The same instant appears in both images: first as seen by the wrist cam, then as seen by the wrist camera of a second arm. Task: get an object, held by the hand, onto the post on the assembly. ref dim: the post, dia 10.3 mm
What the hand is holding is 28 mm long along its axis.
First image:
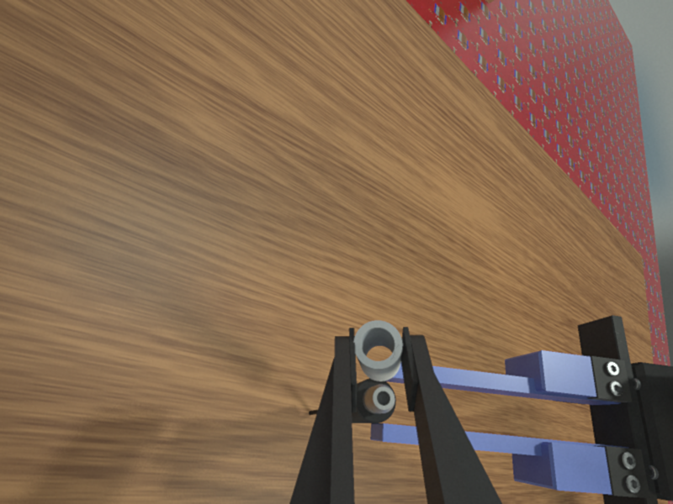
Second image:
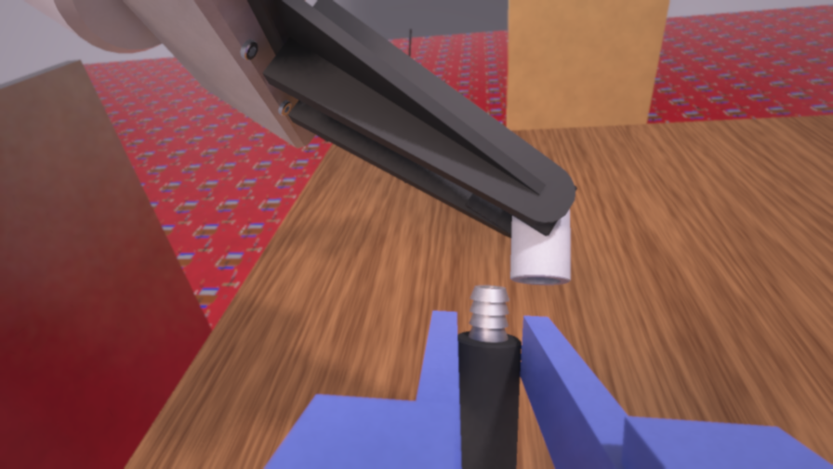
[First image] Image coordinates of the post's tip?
(383, 398)
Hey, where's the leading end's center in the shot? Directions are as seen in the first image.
(380, 360)
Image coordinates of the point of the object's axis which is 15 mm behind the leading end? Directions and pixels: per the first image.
(379, 352)
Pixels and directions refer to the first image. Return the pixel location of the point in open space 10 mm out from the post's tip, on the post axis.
(390, 396)
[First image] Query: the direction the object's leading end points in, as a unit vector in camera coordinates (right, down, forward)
[0.12, 0.43, 0.90]
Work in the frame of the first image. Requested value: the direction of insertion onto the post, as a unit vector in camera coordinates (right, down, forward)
[-0.14, 0.38, 0.91]
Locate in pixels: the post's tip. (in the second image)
(490, 287)
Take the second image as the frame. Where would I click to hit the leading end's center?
(539, 280)
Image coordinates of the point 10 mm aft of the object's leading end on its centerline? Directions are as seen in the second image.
(540, 244)
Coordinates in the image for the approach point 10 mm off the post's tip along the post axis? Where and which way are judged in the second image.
(491, 249)
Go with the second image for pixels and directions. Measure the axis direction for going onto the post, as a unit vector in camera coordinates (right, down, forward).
[-0.04, 1.00, 0.01]
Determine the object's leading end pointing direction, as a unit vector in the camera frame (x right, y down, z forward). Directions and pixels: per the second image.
[-0.08, 0.97, -0.25]
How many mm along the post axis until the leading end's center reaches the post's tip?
2 mm
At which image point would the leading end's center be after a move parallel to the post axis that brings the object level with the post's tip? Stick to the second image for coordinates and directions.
(539, 288)
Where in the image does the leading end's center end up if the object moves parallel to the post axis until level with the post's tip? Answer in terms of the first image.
(378, 360)
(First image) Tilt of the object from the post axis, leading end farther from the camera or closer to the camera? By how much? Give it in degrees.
13° farther
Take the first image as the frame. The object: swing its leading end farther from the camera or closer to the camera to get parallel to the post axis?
Closer
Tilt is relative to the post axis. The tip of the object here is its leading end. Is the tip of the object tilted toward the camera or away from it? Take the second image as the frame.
toward
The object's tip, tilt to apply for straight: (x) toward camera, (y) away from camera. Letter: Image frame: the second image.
y
